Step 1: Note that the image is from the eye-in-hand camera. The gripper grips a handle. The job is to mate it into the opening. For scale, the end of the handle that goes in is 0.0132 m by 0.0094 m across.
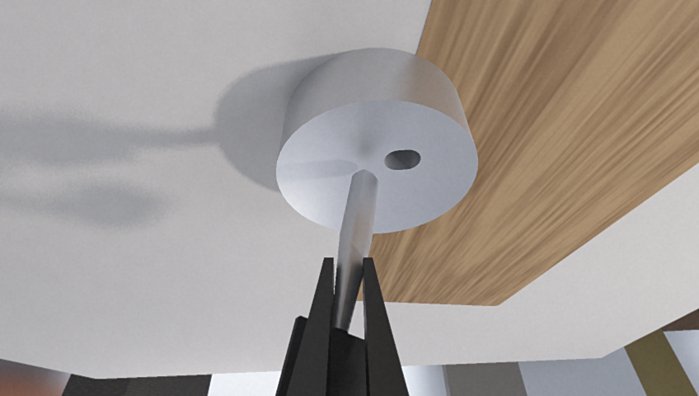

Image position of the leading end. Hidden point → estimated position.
[366, 174]
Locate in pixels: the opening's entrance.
[402, 160]
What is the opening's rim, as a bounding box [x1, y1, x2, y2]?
[384, 149, 420, 169]
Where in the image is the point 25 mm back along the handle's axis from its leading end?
[359, 216]
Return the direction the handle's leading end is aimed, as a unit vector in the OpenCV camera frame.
[0.15, -0.75, 0.65]
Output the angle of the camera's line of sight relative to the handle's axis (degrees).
44
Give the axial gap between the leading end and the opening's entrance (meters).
0.0066
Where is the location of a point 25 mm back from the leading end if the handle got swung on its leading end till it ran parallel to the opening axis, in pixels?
[368, 220]
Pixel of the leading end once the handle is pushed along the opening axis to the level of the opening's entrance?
[366, 164]
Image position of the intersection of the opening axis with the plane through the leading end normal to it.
[403, 170]
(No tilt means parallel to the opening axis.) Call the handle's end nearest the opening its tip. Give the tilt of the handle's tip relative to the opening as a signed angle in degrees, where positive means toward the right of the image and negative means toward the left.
+8°
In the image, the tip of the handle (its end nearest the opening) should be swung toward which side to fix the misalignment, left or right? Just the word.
left
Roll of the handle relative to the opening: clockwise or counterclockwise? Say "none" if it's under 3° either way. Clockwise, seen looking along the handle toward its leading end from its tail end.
Clockwise
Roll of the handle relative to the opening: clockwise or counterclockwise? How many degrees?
35° clockwise
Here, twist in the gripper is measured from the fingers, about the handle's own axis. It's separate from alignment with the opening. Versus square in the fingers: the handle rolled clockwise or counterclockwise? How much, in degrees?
31° clockwise
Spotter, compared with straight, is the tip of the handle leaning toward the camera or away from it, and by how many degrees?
Away from the camera, 6°
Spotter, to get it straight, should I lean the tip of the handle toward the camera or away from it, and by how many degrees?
Toward the camera, 6°
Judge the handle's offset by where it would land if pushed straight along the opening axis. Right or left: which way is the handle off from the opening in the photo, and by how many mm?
Left, 17.0 mm
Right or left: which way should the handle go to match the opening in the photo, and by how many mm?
Right, 17.0 mm
